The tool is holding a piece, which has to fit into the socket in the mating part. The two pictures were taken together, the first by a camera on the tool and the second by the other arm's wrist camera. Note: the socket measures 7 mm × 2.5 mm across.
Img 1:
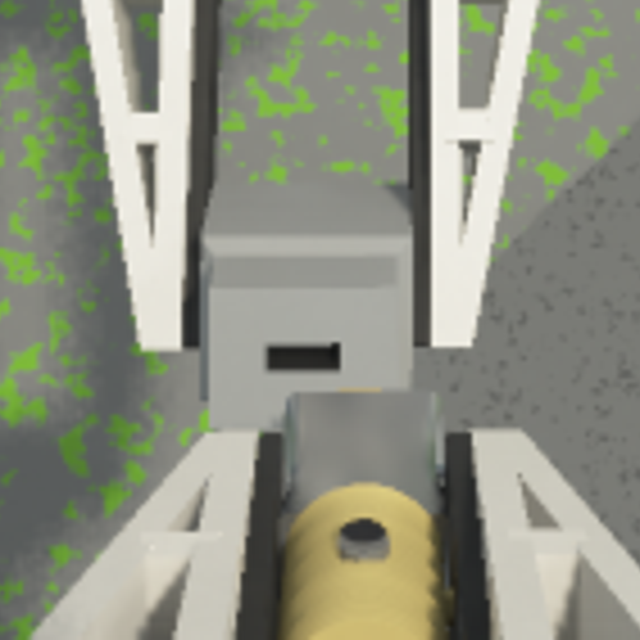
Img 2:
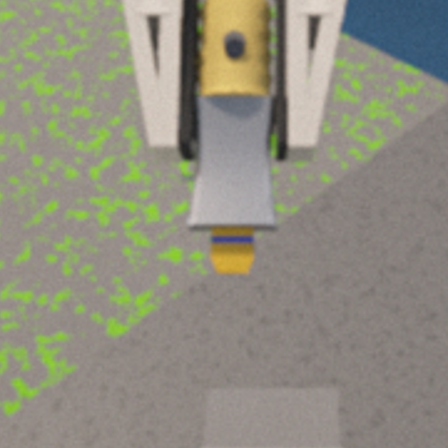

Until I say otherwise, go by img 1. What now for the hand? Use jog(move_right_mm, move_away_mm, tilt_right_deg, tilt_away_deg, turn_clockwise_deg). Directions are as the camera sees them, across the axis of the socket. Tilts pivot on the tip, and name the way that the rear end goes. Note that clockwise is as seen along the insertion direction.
jog(-5.5, 3.6, 0, 0, 0)
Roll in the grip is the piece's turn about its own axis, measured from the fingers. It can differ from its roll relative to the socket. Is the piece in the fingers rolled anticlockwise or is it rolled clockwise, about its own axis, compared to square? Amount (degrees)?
0°
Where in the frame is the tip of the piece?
(364, 396)
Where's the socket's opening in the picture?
(303, 357)
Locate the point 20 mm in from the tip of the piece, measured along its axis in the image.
(363, 525)
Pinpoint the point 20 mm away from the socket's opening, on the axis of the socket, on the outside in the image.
(294, 468)
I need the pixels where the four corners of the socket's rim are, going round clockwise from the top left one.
(265, 343), (341, 343), (341, 370), (265, 371)
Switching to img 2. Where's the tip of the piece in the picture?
(232, 273)
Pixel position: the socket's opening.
(272, 389)
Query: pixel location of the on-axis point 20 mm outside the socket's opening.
(272, 239)
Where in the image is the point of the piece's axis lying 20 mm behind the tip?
(234, 132)
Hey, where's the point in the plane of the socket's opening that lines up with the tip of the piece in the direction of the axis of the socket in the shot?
(230, 388)
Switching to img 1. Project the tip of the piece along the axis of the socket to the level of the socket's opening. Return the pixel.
(364, 320)
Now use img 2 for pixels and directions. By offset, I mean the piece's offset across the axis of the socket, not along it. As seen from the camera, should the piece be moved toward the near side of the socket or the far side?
far
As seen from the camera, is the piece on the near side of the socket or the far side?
near
